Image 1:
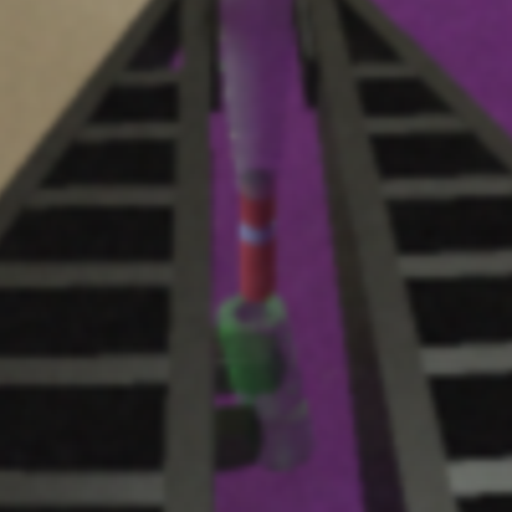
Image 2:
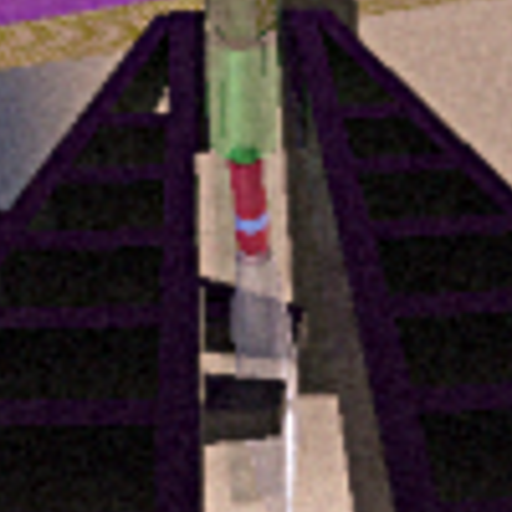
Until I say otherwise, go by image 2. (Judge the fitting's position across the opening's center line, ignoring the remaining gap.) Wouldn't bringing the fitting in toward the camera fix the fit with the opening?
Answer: Yes

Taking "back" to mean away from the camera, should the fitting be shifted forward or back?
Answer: forward

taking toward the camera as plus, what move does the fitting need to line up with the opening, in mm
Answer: +1.4 mm

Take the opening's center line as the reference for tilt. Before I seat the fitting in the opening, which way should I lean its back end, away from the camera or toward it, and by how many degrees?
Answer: Toward the camera, by 10 degrees.

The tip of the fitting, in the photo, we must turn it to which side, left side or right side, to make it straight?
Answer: right

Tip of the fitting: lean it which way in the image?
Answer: Right

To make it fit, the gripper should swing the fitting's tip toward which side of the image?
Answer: Right
